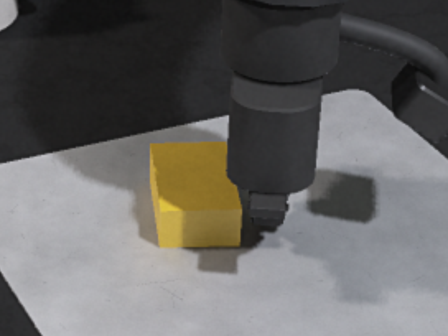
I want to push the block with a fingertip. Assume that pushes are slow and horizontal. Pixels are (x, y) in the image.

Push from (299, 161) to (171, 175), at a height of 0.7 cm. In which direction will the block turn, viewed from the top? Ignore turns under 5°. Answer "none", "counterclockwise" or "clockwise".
counterclockwise
